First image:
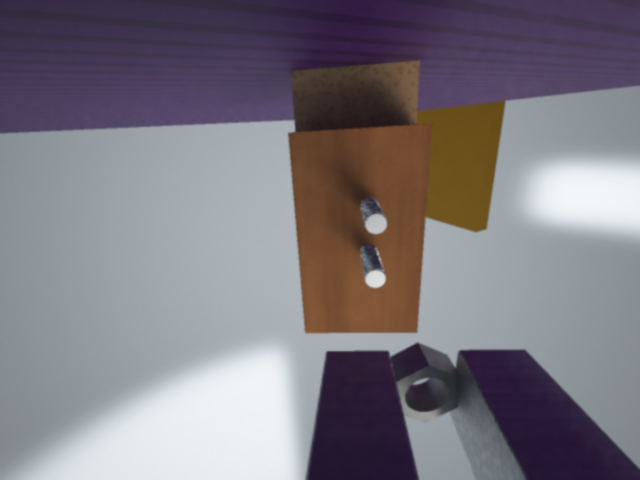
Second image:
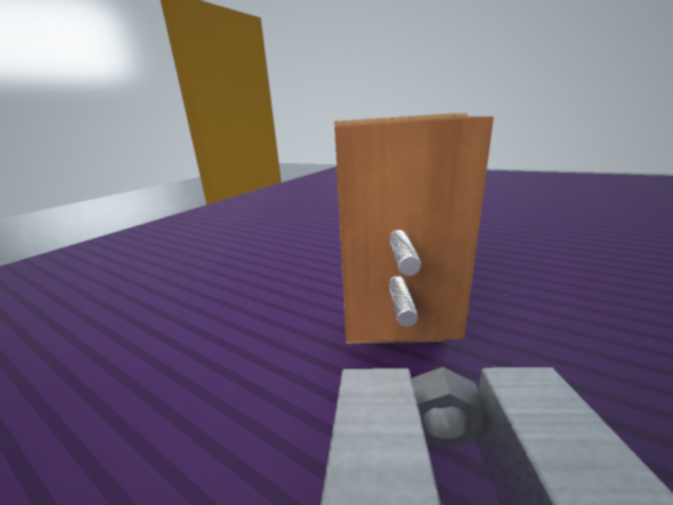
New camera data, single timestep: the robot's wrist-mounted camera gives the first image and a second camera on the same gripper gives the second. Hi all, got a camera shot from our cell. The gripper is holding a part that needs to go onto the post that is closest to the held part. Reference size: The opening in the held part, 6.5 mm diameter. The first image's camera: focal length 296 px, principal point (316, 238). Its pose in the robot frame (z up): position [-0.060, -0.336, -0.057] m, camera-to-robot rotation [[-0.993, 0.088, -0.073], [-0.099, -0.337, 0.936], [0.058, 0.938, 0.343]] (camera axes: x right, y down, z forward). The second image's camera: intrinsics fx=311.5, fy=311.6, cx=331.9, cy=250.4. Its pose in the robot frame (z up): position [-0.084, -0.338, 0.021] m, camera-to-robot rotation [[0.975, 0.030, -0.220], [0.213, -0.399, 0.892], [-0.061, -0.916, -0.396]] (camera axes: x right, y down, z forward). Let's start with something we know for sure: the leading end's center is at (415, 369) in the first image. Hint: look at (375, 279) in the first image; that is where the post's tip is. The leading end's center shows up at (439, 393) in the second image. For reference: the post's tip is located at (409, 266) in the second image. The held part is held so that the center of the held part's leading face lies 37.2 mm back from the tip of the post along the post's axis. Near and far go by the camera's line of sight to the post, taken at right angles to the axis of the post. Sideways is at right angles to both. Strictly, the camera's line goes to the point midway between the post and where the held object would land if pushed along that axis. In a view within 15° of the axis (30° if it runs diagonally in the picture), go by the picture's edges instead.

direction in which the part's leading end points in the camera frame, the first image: [-0.02, -0.34, 0.94]
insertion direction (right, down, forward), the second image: [0.04, -0.40, 0.92]

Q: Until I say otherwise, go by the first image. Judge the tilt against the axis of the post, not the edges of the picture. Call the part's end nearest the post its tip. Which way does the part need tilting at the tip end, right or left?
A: Right

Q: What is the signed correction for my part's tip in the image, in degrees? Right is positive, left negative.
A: 5°
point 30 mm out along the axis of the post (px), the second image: (442, 344)
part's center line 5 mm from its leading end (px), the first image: (426, 394)

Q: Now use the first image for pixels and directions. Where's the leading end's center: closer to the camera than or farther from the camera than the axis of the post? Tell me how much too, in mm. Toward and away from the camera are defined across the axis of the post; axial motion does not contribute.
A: closer, 3 mm

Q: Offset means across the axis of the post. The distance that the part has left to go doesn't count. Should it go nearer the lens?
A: No
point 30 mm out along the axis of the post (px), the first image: (393, 354)
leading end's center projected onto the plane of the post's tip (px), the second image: (401, 278)
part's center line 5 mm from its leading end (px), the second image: (445, 422)
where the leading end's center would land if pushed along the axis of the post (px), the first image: (383, 267)
